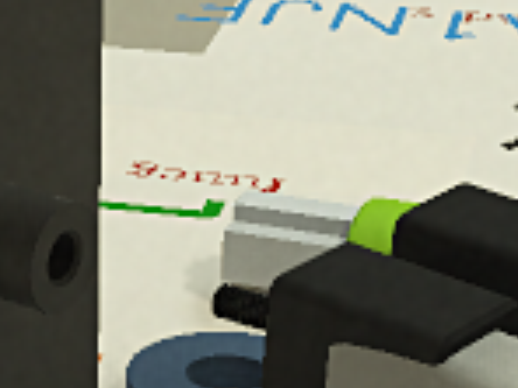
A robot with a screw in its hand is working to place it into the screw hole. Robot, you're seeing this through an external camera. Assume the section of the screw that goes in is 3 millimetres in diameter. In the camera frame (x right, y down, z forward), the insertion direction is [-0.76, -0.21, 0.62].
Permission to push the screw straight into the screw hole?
No. Move the screw 1 mm towards the camera. Then push it straight in.
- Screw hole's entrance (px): x=65, y=258
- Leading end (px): x=220, y=300
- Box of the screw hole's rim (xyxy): [51, 234, 79, 281]
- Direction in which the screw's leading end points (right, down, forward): [-0.76, -0.21, 0.62]
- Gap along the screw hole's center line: 15 mm
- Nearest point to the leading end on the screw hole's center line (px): x=212, y=301
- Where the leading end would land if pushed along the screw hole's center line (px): x=74, y=257
